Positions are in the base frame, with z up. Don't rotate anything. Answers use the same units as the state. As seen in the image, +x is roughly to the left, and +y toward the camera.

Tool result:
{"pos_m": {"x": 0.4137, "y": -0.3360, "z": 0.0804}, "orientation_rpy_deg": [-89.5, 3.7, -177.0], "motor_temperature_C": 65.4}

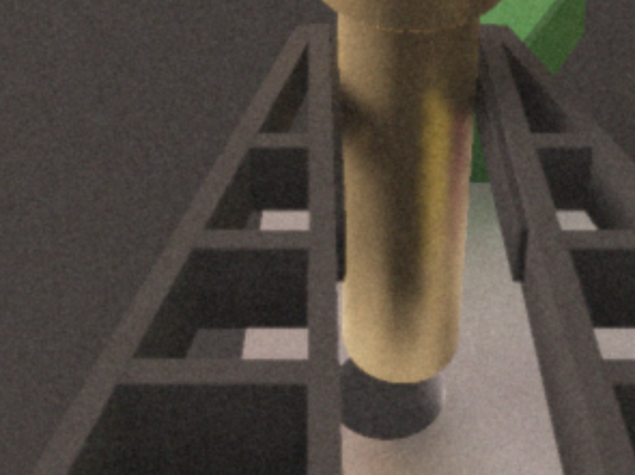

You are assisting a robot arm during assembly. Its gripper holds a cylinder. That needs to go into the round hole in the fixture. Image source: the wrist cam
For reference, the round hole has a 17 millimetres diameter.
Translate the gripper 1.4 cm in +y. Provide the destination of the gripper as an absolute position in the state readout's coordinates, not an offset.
{"x": 0.4137, "y": -0.3220, "z": 0.0804}
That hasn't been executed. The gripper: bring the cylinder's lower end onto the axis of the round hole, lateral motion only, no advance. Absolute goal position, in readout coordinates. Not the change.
{"x": 0.4160, "y": -0.3339, "z": 0.0804}
